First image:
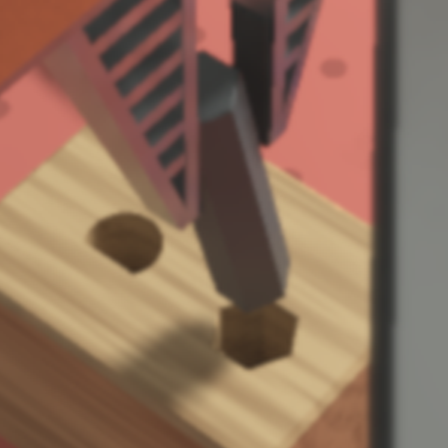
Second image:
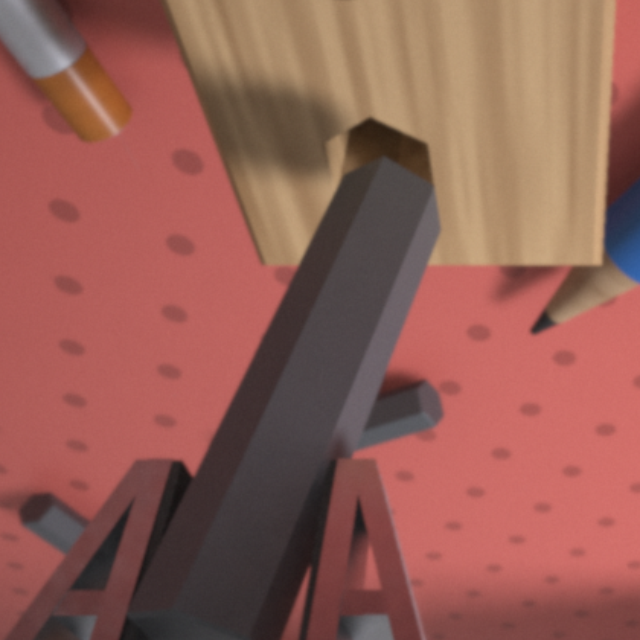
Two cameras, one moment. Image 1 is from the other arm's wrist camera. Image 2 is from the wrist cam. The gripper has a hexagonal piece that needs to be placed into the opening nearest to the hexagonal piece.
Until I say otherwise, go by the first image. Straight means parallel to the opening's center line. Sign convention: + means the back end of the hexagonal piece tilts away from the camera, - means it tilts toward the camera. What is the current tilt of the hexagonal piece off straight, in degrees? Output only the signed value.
-8.9
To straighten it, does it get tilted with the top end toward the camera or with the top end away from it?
Top away
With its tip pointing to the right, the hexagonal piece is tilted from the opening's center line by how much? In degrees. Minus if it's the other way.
7.1
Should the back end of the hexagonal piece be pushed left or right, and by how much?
Right, 7.1°
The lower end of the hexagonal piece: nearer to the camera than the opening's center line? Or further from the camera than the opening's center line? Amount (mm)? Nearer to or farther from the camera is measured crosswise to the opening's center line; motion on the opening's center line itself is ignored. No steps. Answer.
further, 4.0 mm
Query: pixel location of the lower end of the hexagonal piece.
(253, 277)
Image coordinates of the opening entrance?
(255, 331)
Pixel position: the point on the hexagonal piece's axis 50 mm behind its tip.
(203, 113)
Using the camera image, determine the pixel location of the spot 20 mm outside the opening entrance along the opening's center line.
(253, 256)
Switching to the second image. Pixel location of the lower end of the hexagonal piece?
(394, 200)
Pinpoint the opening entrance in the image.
(380, 169)
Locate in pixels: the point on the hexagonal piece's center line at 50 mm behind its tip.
(230, 573)
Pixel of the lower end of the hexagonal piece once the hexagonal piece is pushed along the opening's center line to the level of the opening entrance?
(401, 151)
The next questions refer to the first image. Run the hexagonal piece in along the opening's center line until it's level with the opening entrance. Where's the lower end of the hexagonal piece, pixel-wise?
(254, 310)
